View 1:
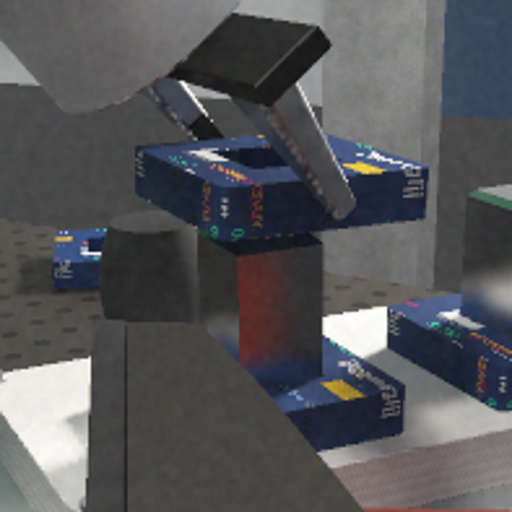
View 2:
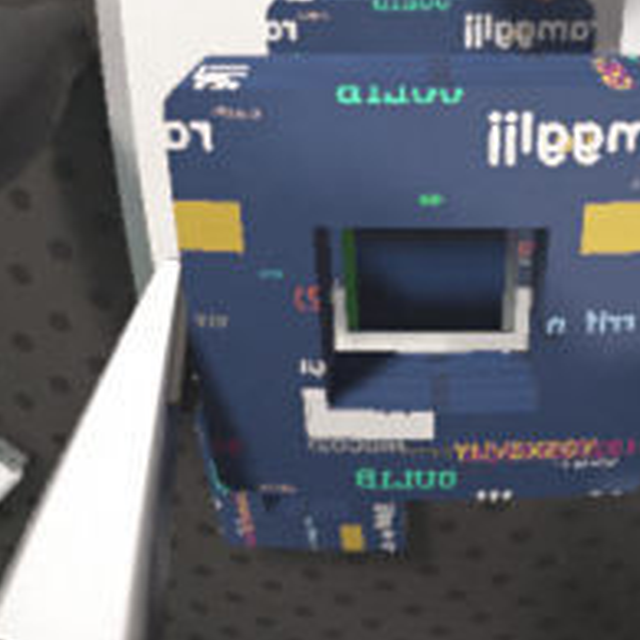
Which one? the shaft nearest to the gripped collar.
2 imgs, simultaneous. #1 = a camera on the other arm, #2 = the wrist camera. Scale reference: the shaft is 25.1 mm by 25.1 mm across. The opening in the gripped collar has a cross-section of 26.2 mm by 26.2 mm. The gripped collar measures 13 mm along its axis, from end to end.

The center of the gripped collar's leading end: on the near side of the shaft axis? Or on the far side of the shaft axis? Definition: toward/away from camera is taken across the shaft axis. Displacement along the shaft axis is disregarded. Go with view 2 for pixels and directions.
Near side
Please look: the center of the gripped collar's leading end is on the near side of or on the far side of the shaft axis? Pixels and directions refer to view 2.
Near side
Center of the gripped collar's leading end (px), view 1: [273, 205]
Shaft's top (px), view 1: [259, 231]
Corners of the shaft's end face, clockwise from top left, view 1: [206, 227], [275, 217], [313, 235], [241, 246]
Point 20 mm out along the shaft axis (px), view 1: [259, 158]
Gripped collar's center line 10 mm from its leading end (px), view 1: [274, 168]
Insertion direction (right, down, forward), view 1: [0.04, 0.95, 0.30]
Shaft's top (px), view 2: [430, 269]
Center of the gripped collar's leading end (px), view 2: [431, 269]
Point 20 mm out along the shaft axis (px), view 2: [430, 356]
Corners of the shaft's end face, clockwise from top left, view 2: [352, 202], [508, 202], [502, 329], [358, 329]
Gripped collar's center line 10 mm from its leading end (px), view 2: [431, 311]
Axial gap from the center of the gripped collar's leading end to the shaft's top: 6.7 mm
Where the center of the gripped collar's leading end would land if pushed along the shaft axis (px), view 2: [431, 244]
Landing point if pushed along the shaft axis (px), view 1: [273, 229]
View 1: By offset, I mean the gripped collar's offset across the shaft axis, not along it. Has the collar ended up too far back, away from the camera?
Yes
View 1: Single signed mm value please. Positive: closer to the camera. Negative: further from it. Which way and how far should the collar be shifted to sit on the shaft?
1.8
